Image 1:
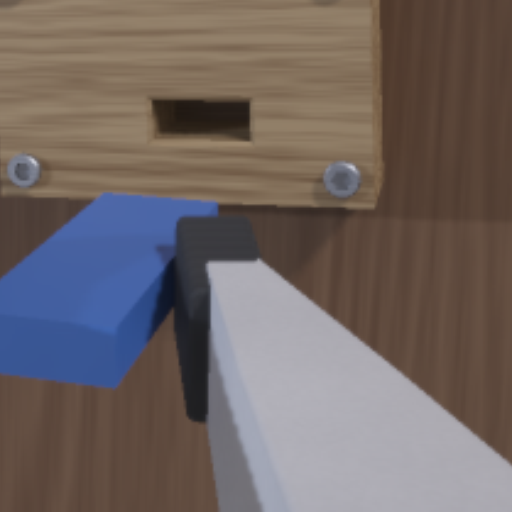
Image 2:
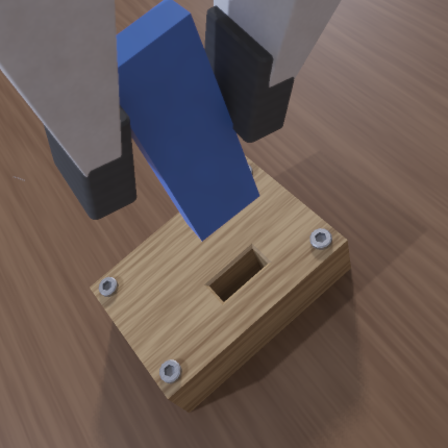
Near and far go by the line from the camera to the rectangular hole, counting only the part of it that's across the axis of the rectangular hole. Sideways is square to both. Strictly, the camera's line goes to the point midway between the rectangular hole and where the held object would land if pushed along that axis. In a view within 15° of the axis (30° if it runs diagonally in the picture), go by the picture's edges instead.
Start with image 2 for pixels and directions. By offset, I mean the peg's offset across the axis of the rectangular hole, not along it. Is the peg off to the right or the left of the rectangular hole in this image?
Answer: The right
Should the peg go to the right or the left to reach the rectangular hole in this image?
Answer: The left
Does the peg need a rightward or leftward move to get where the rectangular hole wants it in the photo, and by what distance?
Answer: Leftward, 4.7 mm
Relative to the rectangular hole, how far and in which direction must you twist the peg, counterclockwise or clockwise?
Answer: Twist it 3° counterclockwise.
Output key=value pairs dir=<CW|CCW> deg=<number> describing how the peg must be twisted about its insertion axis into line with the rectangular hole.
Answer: dir=CCW deg=3
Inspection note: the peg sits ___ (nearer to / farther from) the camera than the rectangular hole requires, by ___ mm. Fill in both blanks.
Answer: Nearer to, 5.2 mm
